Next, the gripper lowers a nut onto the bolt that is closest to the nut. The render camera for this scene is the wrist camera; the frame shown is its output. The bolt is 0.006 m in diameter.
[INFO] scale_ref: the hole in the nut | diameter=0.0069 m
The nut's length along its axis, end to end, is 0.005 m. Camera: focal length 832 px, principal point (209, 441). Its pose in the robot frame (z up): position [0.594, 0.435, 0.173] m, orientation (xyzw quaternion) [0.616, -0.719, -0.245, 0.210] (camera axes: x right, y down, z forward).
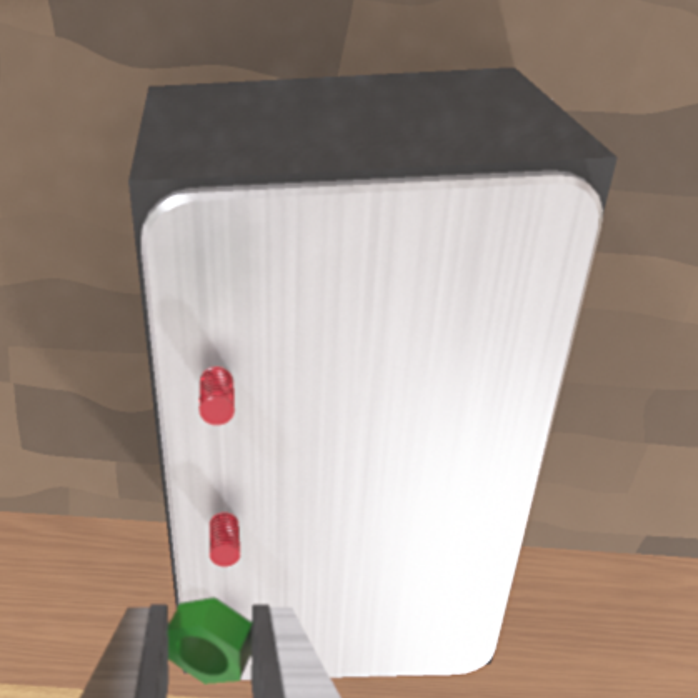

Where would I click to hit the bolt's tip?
(216, 411)
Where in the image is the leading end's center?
(217, 625)
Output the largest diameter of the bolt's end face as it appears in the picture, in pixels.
36
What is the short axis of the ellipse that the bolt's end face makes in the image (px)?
29
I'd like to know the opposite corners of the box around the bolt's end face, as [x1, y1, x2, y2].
[198, 397, 235, 426]
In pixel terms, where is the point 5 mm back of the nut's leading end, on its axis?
(202, 655)
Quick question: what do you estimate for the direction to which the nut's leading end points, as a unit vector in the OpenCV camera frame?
[0.37, -0.57, 0.73]
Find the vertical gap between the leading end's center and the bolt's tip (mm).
39.4
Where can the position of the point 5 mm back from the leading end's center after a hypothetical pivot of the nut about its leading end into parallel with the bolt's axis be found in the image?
(217, 657)
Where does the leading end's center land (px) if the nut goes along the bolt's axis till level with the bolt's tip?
(215, 435)
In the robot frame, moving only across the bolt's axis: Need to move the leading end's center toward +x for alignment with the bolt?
Yes
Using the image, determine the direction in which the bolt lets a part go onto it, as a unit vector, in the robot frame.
[0.00, 0.00, -1.00]
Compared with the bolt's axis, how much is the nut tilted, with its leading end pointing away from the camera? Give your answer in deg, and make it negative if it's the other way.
-0.1
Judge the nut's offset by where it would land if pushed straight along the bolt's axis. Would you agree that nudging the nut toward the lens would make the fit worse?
No
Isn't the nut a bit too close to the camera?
No
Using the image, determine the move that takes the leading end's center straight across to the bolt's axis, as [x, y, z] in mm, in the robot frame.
[4.7, -0.9, 0.0]
